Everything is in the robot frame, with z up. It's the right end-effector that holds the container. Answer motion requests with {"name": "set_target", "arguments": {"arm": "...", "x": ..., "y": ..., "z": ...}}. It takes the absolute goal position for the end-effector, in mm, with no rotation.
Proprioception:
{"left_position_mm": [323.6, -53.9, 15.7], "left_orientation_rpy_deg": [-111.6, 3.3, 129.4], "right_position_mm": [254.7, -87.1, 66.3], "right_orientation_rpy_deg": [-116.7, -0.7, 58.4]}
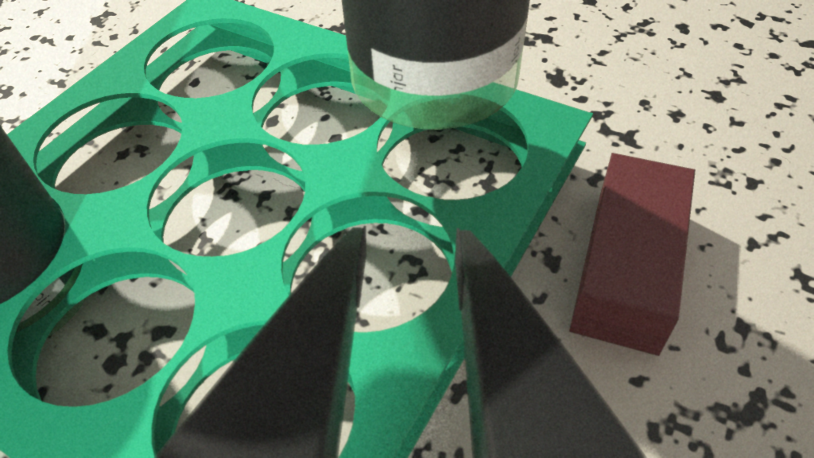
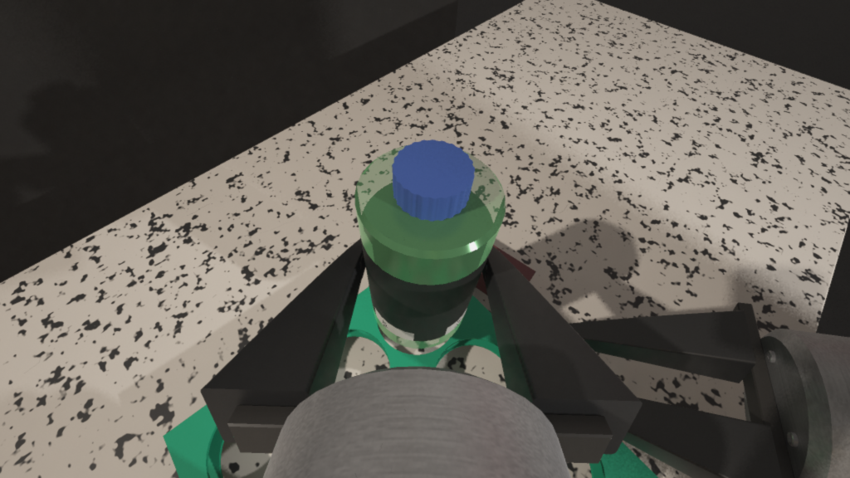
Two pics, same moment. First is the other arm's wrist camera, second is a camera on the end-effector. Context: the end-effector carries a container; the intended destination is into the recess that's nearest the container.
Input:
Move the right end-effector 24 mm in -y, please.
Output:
{"name": "set_target", "arguments": {"arm": "right", "x": 254.7, "y": -111.1, "z": 66.3}}
